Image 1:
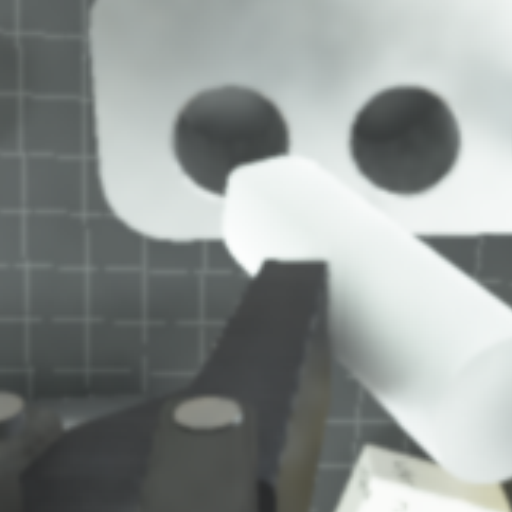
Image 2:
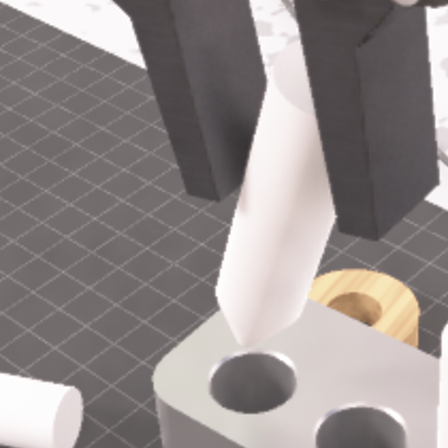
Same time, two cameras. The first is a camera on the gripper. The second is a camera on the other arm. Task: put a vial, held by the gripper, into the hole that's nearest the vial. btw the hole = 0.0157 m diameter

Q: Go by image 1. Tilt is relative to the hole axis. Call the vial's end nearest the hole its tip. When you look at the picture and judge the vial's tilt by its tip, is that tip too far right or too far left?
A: The tip is too far left.

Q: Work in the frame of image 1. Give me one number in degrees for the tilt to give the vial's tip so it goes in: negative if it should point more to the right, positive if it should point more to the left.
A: -19°

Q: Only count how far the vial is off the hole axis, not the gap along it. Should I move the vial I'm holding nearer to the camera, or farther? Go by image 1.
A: I should move it nearer.

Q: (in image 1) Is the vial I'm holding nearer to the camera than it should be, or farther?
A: It's farther than it should be.

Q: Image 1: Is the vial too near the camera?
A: No

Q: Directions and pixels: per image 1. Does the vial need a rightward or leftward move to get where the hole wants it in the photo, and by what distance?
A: Leftward, 1 mm

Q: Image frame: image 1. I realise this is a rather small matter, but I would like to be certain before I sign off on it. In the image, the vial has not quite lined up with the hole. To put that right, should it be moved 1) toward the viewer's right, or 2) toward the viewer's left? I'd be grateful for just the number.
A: 2

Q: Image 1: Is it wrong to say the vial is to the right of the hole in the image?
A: No

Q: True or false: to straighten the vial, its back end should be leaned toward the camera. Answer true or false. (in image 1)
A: true
